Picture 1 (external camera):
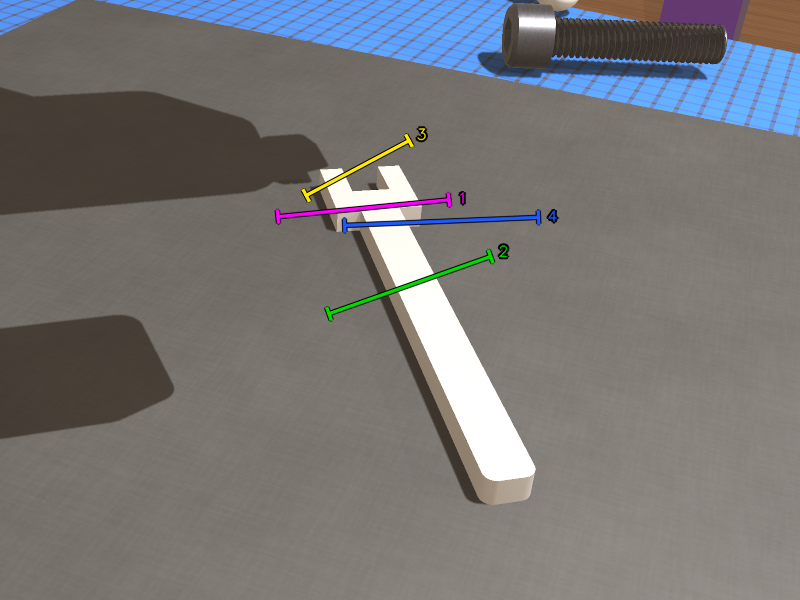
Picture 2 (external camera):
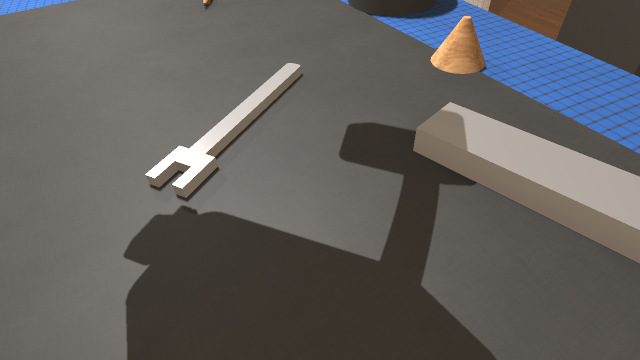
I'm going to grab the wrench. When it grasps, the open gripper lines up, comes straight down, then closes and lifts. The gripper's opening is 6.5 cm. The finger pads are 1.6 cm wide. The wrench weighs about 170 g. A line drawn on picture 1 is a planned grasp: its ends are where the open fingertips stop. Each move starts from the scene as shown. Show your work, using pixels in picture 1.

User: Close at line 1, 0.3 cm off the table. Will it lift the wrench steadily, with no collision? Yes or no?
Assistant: Open fingertips: [277, 216] and [448, 199]
Way in: clear.
The fingers overlap it by 0.6 cm from their tips.
Width at the pads: 3.1 cm
Once gripped, the pads press on it head-on.
Weight: about 170 g
Center of mass: [412, 286], 5.5 cm horizontally from the middle of where it's gripped
The pads can hold that.
Answer: Yes

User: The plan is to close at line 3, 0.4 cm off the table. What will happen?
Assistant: Open fingertips: [306, 195] and [409, 140]
Way in: clear.
The fingers overlap it by 0.4 cm from their tips.
They only catch its edge, so the first finger pushes it aside.
Answer: A finger catches its edge, and pushes it aside.

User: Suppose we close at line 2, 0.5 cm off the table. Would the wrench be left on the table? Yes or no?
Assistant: Open fingertips: [328, 313] and [490, 256]
Way in: clear.
The fingers overlap it by 0.3 cm from their tips.
Width at the pads: 2.0 cm
Once gripped, the pads press on it head-on.
Weight: about 170 g
Center of mass: [412, 286], 0.0 cm horizontally from the middle of where it's gripped
The pads can hold that.
Answer: No
